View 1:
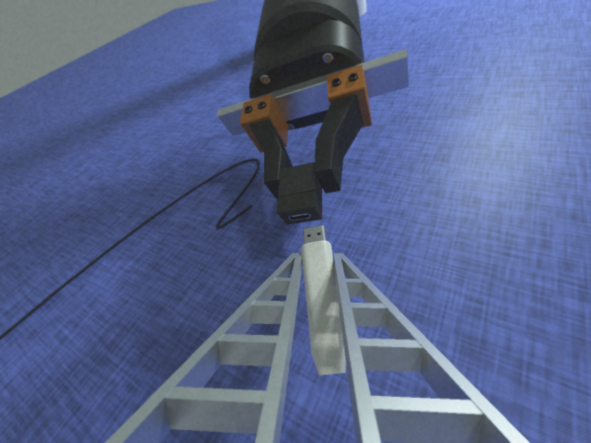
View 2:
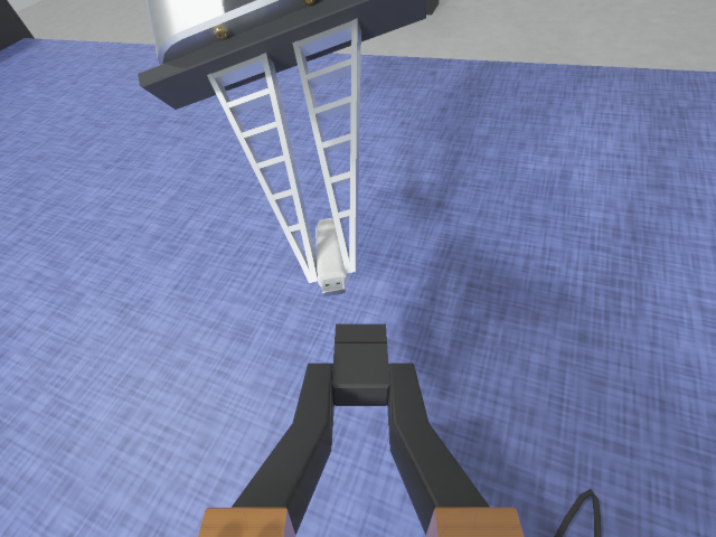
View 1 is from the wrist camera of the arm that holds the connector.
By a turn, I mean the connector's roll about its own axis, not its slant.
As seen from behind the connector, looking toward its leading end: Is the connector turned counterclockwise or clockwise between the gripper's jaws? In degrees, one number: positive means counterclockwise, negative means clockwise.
11
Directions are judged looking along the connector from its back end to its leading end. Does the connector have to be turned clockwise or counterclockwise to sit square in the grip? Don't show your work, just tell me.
Clockwise
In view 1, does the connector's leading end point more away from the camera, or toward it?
Away
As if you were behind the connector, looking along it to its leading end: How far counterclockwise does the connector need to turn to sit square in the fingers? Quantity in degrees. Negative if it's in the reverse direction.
-11
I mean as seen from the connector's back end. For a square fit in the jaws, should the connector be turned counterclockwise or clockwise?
Clockwise
